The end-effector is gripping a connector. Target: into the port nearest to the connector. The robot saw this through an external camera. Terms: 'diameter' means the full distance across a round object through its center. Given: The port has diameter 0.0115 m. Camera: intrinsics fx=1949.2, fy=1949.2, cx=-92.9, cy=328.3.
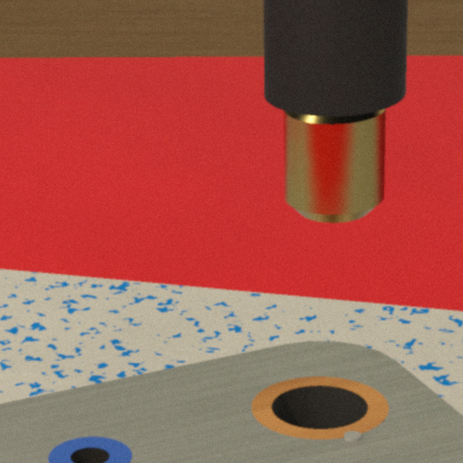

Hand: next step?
Shift the connector 2 mm left and 2 mm farther from the camera. Then guide it straight in.
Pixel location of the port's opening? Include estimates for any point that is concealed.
[319, 407]
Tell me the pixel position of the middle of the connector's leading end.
[334, 209]
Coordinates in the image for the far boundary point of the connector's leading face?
[333, 197]
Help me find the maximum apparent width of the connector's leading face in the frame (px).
70
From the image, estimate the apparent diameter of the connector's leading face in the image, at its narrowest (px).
26
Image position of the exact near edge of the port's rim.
[319, 429]
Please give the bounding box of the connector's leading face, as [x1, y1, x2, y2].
[299, 197, 368, 222]
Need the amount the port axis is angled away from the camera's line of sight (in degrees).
62
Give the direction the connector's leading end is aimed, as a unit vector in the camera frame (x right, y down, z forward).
[0.09, 0.90, 0.42]
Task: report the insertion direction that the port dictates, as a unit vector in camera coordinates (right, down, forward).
[0.09, 0.90, 0.42]
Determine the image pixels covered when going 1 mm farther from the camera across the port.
3.8
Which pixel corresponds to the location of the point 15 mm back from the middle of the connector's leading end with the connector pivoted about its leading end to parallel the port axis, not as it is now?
[334, 84]
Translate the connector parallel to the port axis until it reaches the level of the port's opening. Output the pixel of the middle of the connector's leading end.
[333, 414]
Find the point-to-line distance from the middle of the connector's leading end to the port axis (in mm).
2
